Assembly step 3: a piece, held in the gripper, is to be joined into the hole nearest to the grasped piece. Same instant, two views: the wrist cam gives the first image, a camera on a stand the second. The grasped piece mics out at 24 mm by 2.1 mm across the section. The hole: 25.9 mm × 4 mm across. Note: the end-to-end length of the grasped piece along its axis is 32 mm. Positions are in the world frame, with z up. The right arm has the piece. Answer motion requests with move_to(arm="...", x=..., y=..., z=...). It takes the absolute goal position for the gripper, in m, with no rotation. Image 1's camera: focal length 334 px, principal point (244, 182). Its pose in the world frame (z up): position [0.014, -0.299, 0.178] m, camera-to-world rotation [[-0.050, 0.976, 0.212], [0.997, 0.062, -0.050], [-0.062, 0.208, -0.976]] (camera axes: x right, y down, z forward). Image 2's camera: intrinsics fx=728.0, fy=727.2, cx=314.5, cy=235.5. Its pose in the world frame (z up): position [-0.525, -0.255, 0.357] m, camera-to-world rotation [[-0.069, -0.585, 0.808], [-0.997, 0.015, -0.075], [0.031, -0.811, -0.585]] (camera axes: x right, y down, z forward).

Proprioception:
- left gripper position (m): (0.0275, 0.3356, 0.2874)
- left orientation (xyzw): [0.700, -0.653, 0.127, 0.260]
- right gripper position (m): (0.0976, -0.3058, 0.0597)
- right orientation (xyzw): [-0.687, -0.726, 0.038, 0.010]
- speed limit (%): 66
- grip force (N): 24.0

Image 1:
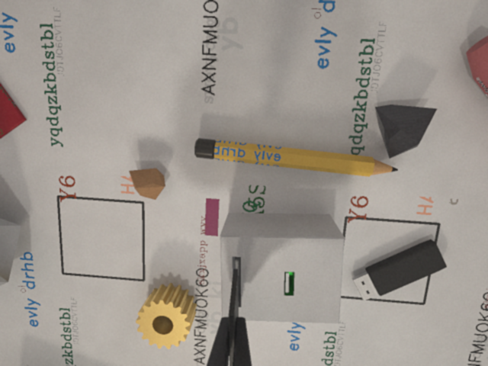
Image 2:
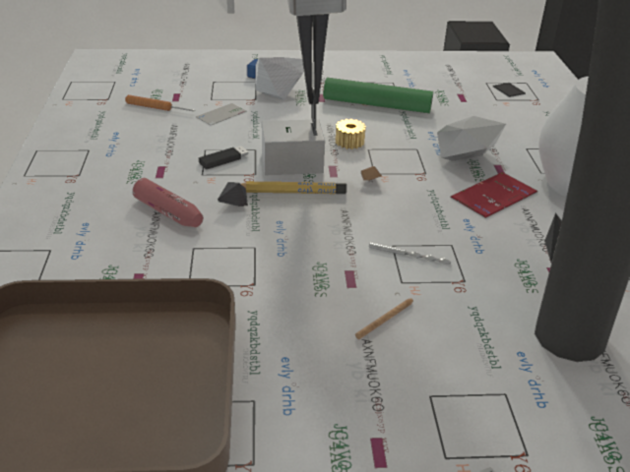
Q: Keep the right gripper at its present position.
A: move_to(arm="right", x=0.0976, y=-0.3058, z=0.0597)
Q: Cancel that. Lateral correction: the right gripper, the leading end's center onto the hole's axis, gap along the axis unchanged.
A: move_to(arm="right", x=0.0952, y=-0.3059, z=0.0597)
